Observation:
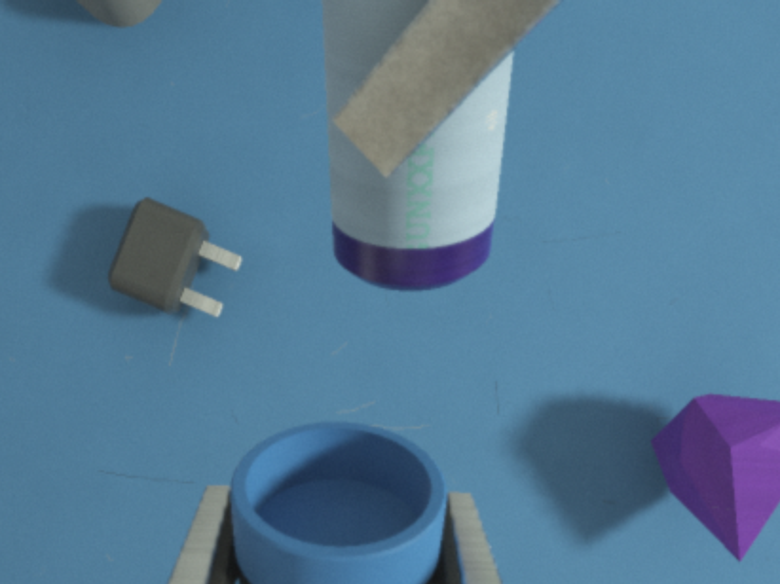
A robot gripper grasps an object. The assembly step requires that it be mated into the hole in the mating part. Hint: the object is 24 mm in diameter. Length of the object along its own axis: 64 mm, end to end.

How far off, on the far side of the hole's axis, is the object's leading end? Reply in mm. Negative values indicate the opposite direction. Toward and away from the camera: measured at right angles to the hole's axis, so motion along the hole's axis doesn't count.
30.5
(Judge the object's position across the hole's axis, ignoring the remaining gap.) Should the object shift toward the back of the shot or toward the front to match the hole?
Toward the front
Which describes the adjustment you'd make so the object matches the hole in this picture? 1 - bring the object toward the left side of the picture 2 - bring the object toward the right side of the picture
1
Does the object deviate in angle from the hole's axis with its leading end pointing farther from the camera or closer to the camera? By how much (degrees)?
farther, 6°
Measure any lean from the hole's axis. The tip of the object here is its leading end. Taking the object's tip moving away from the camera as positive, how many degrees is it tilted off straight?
6°
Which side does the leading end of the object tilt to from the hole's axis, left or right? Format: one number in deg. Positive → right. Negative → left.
3
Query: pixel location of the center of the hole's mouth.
(338, 481)
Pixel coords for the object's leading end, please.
(410, 257)
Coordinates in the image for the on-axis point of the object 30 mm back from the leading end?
(417, 45)
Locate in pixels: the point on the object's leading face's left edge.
(346, 258)
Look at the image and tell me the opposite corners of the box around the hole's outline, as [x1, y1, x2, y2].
[245, 428, 431, 546]
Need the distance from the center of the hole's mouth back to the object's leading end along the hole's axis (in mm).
20.9 mm
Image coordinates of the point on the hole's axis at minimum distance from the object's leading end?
(342, 352)
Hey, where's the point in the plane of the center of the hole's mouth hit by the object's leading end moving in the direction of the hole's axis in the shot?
(401, 373)
